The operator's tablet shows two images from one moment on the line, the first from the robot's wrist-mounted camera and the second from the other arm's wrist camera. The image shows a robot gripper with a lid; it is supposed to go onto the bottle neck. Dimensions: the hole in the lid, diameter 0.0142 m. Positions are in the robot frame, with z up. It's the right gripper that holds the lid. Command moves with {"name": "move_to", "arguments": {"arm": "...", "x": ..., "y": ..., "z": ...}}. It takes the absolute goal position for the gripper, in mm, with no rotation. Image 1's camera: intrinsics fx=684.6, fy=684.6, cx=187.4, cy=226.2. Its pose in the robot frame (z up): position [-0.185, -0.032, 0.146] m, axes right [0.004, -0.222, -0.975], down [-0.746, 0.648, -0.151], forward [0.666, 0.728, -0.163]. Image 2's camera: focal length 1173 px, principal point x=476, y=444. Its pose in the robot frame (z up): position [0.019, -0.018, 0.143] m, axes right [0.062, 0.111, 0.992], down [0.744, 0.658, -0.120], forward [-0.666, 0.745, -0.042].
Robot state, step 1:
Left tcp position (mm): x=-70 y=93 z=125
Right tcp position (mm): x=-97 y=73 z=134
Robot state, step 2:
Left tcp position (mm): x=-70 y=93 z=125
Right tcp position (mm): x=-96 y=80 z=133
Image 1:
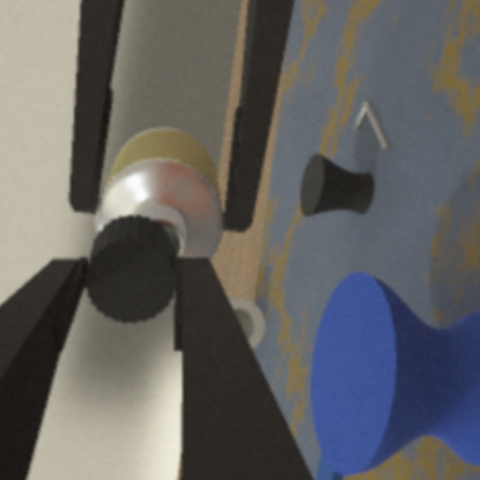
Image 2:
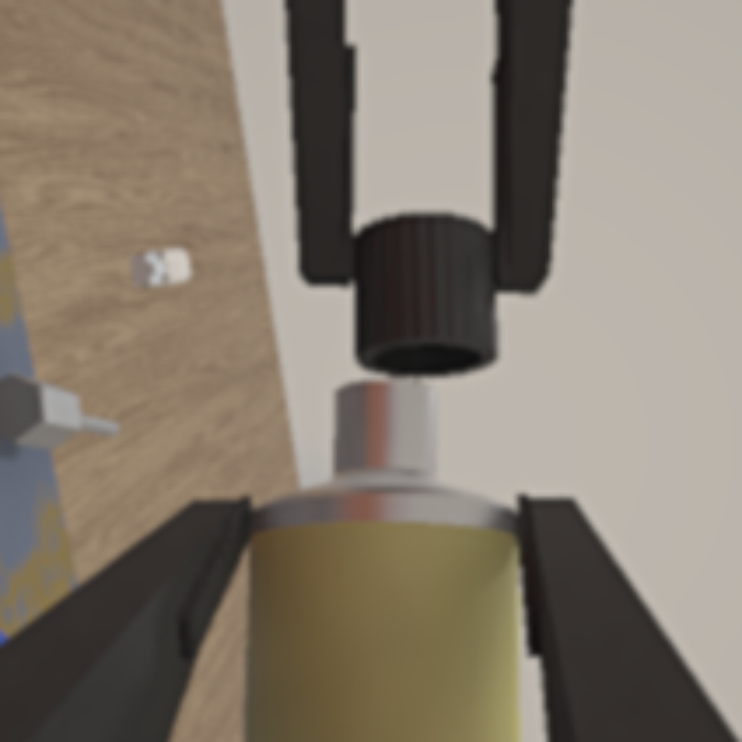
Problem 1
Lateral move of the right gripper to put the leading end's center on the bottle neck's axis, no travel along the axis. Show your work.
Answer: Now at x=-96 y=80 z=133
Move by x=0 y=-1 z=-5
x: -96 + 0 = -96
y: 80 - 1 = 79
z: 133 - 5 = 128
Answer: {"name": "move_to", "arguments": {"arm": "right", "x": -96, "y": 79, "z": 128}}
